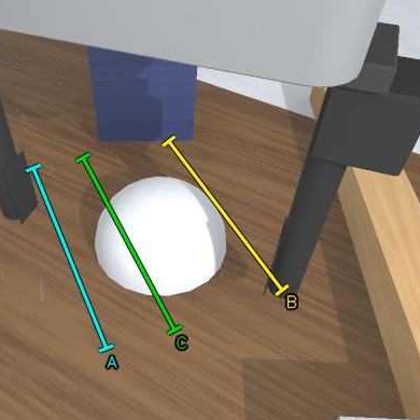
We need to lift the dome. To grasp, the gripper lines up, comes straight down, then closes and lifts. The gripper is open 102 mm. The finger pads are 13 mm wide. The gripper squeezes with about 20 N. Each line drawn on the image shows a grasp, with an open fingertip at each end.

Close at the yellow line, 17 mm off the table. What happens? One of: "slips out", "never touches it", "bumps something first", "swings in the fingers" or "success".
slips out
